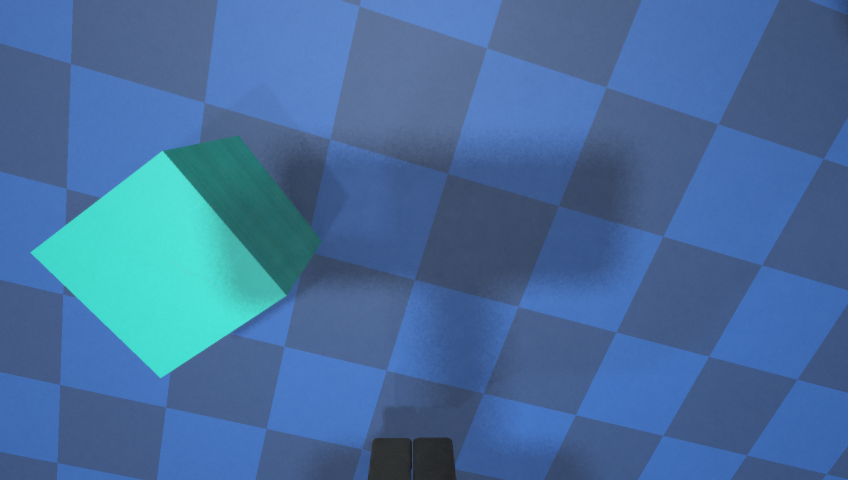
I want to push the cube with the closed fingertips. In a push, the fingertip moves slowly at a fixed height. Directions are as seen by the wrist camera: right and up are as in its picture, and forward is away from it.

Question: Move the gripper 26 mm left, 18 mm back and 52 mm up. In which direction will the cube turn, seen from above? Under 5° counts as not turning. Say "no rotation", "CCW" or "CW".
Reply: CCW
